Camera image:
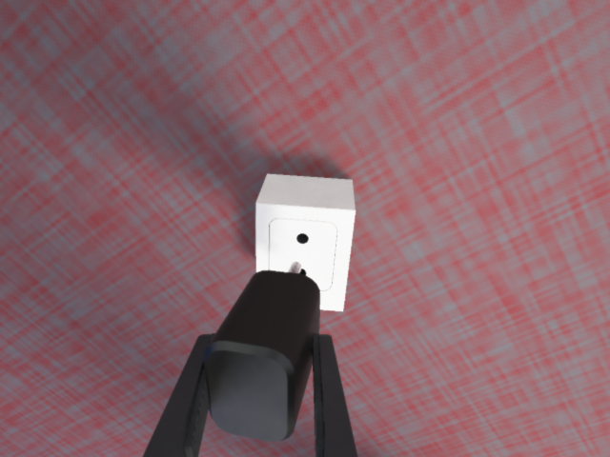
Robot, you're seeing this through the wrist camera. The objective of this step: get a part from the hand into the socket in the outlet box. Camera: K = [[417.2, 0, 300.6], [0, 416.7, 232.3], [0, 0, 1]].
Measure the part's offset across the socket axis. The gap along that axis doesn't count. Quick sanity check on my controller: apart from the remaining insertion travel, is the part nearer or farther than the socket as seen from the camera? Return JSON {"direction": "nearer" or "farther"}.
{"direction": "nearer"}
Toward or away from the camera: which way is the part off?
Toward the camera
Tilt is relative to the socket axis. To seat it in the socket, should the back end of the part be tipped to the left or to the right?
right
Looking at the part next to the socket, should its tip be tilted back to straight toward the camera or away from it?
Its tip should be tilted back toward the camera.
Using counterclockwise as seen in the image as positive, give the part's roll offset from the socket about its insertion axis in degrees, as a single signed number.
3
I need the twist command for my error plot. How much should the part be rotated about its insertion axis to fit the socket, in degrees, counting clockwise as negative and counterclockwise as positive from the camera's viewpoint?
-3°
